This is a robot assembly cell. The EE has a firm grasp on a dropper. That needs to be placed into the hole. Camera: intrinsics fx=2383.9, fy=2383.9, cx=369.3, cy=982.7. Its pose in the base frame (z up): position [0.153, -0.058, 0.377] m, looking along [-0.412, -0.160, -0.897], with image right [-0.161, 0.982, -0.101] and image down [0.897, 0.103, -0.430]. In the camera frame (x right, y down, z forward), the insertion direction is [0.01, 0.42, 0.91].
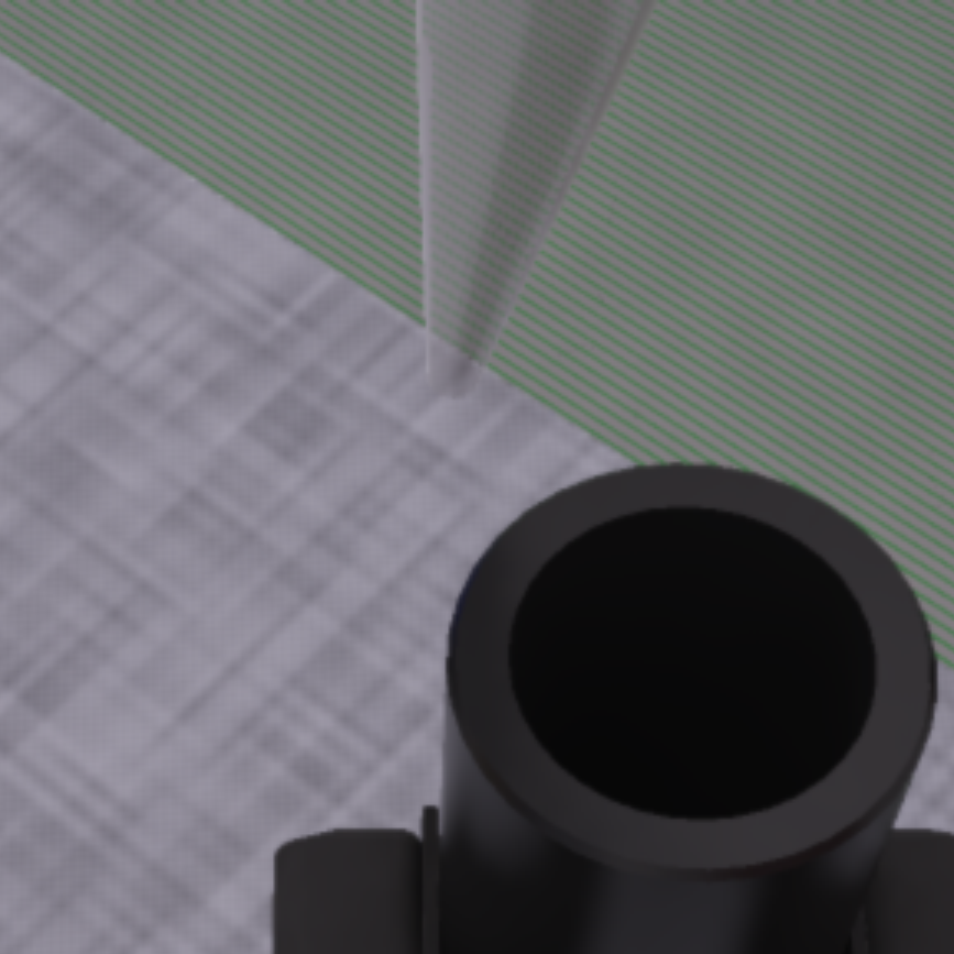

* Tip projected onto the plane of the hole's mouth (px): [452, 388]
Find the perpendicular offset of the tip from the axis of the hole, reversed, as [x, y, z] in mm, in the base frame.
[12.6, 12.2, -1.2]
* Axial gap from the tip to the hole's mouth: 0.1 cm
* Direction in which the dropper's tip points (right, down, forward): [-0.08, 0.29, 0.95]
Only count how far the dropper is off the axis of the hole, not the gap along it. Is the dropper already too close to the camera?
No
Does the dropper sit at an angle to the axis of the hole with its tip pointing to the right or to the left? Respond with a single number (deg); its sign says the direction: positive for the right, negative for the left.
-6
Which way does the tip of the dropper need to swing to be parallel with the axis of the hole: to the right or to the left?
Right
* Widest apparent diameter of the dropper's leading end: 52 px
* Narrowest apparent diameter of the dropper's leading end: 45 px
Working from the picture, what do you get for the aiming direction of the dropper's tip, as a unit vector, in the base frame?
[-0.12, -0.20, -0.97]
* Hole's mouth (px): [692, 658]
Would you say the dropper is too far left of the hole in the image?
Yes
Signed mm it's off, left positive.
12 mm
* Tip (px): [452, 375]
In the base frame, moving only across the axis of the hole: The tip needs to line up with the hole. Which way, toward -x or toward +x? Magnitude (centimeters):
1.3 cm +x
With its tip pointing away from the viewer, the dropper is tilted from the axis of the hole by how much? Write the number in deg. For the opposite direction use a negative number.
7
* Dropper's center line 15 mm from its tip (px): [495, 170]
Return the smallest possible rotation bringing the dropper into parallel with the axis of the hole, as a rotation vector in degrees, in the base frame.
[6, -7, 1]
